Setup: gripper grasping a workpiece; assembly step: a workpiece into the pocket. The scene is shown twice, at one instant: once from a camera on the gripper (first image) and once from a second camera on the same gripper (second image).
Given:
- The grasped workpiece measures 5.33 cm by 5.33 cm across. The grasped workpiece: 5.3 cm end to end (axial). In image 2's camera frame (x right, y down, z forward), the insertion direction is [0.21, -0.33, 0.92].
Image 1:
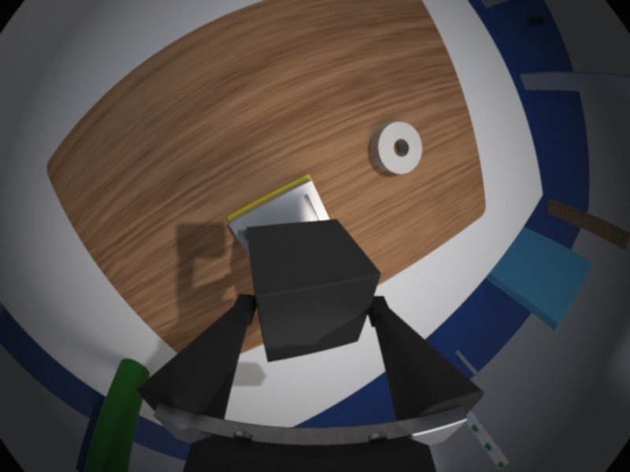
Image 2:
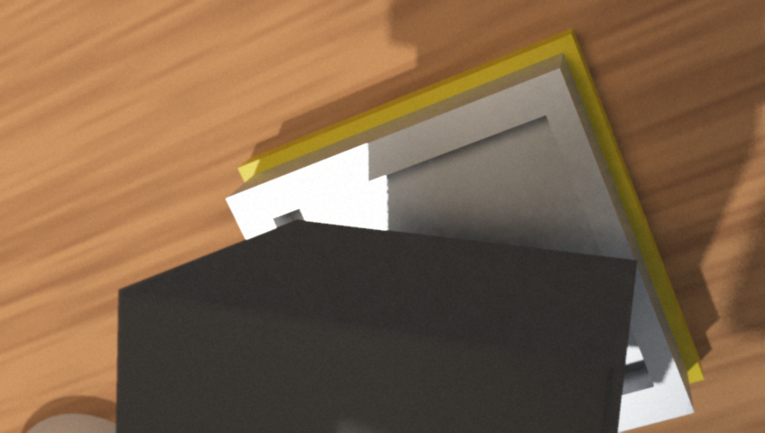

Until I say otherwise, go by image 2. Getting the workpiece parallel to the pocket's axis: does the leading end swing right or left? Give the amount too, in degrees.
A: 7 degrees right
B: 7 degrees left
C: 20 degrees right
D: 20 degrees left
B

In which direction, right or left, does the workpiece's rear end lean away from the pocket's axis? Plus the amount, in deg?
7 degrees left

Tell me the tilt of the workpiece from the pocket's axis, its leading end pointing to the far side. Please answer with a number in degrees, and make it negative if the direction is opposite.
+9

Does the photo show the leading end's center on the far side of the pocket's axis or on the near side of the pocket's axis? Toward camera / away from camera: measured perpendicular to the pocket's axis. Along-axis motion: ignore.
far side

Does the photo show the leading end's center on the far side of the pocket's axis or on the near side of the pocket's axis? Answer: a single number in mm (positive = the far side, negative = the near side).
+1.7

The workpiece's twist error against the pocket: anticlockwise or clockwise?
The twist error is clockwise.

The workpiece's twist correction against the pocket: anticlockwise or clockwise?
The twist correction is anticlockwise.

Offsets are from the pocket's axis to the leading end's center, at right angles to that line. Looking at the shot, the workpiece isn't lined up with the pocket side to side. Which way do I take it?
Left

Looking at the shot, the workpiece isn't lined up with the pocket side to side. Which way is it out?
Right
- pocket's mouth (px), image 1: (289, 242)
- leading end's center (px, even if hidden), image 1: (292, 259)
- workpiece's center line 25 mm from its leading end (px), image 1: (302, 286)
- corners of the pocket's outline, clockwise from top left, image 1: (239, 229), (307, 193), (335, 254), (275, 284)
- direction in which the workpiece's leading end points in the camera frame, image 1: [-0.30, -0.51, 0.80]
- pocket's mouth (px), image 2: (460, 301)
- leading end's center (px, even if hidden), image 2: (446, 402)
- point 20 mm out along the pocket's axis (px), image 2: (444, 349)
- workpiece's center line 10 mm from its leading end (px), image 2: (430, 424)
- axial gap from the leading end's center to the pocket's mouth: 33.1 mm
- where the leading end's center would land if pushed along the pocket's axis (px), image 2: (472, 313)
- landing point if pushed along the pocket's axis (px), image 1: (286, 239)

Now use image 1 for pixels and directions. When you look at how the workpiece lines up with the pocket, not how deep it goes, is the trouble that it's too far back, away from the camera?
No

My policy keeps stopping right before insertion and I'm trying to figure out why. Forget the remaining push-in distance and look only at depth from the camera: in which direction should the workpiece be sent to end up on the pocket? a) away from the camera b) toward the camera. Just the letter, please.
a

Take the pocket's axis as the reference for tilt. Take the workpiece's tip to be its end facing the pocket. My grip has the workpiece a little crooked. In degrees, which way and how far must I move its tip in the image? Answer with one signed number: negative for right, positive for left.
-2°

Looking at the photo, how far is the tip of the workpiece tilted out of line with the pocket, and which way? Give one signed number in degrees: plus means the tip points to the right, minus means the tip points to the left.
-2°
